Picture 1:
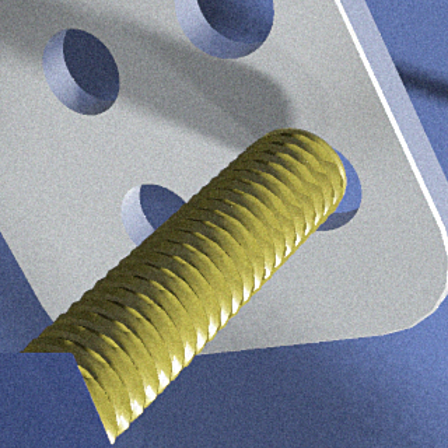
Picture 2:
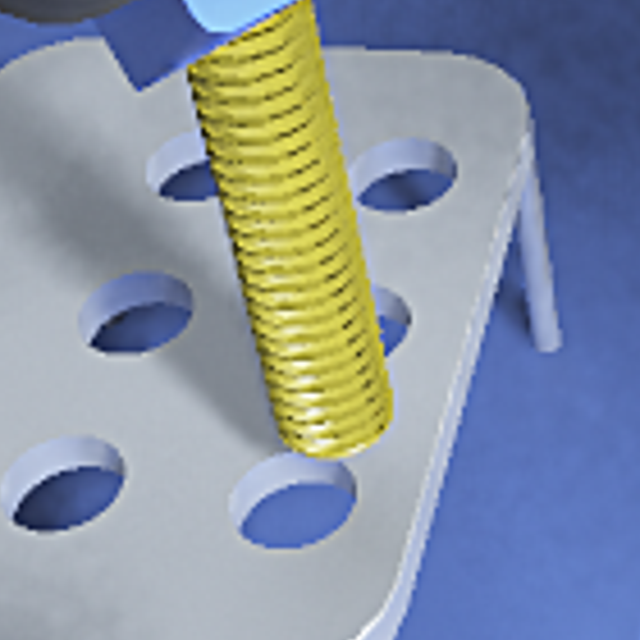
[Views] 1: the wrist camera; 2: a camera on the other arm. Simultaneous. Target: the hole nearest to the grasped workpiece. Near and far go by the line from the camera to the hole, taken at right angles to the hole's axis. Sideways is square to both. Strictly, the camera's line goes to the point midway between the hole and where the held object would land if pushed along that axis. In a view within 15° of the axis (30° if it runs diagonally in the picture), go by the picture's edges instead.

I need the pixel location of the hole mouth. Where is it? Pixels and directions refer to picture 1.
[309, 185]
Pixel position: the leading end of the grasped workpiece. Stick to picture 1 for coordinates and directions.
[297, 172]
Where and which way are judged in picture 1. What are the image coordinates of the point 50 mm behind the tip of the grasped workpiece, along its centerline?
[115, 349]
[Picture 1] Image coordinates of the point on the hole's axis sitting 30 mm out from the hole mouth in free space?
[217, 278]
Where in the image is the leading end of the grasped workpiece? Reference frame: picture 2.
[336, 417]
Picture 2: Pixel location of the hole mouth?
[293, 499]
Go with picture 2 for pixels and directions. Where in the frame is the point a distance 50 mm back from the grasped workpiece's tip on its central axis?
[270, 132]
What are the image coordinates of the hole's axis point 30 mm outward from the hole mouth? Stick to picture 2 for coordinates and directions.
[251, 344]
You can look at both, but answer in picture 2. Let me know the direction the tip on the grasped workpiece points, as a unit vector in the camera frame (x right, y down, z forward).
[0.05, 0.73, 0.68]
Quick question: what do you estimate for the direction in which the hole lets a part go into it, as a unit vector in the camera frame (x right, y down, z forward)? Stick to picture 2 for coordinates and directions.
[0.06, 0.73, 0.69]
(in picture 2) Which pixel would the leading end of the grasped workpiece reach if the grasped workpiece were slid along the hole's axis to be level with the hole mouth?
[348, 467]
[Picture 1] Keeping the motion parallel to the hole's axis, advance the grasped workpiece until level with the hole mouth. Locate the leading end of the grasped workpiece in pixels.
[327, 143]
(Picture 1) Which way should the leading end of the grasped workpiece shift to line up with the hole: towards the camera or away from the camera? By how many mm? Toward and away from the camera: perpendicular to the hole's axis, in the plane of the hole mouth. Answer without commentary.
away, 8 mm
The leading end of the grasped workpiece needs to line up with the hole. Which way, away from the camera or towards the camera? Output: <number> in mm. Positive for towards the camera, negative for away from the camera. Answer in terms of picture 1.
-8
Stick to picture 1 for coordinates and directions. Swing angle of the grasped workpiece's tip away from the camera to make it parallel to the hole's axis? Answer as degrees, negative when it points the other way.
0
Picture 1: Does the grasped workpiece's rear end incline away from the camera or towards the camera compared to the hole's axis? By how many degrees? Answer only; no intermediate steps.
0°
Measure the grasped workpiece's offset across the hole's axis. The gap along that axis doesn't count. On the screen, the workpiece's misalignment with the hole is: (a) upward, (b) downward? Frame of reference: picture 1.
(a) upward
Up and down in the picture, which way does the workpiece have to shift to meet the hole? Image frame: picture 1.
Down
